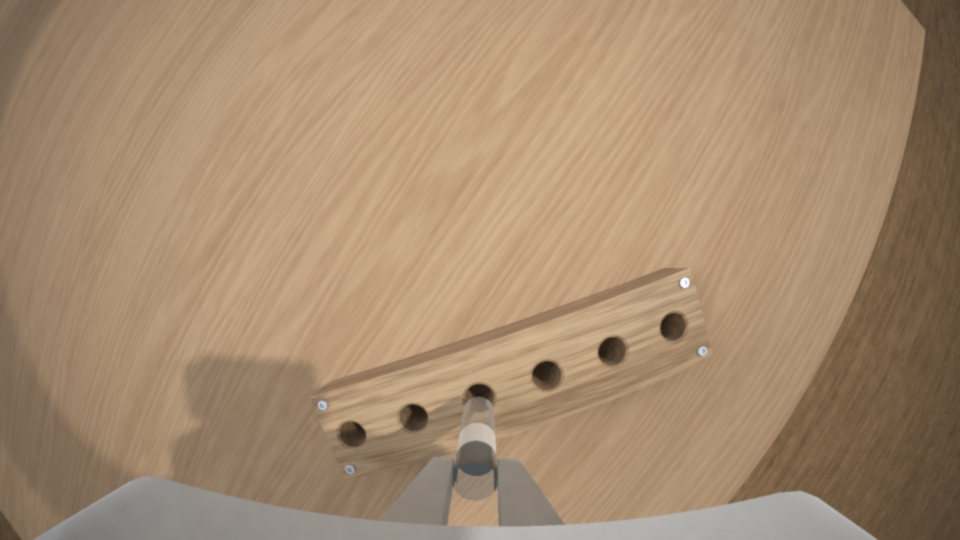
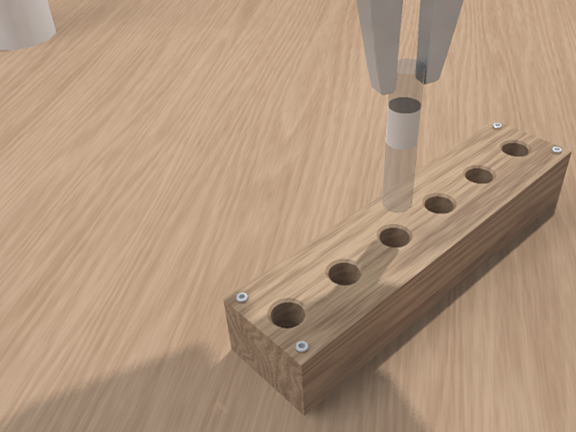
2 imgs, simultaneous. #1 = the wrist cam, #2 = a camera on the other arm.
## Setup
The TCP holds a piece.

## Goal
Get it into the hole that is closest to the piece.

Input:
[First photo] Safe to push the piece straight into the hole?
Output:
Yes. It's lined up and straight, so push it straight in.
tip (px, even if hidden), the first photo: (478, 410)
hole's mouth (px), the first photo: (479, 398)
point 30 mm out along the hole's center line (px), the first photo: (478, 421)
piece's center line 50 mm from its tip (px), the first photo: (476, 461)
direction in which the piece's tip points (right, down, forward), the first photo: [0.01, -0.01, 1.00]
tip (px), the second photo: (396, 204)
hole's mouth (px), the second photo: (394, 235)
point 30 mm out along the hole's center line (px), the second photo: (398, 180)
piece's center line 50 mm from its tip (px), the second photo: (405, 100)
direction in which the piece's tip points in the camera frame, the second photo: [0.05, 0.77, 0.63]
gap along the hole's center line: 17.5 mm
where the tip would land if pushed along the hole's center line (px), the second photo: (394, 235)
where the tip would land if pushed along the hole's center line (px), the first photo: (479, 398)
